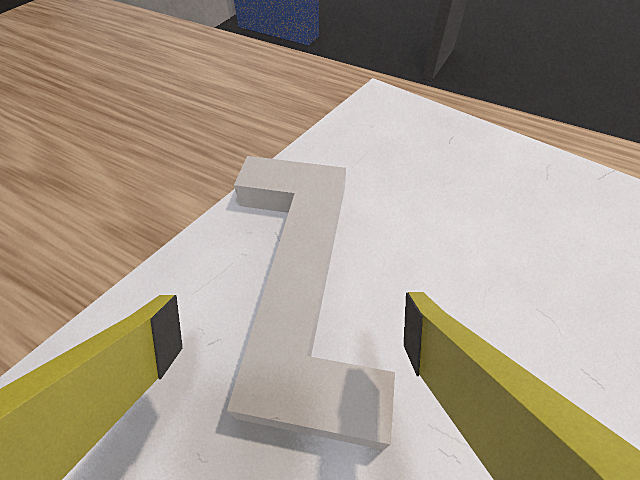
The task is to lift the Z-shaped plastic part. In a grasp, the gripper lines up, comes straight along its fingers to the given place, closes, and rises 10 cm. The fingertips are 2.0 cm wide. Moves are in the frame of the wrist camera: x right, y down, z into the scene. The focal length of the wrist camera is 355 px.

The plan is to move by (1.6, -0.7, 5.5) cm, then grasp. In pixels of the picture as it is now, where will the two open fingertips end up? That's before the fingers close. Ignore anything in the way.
(256, 281) and (410, 279)

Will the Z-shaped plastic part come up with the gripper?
Yes
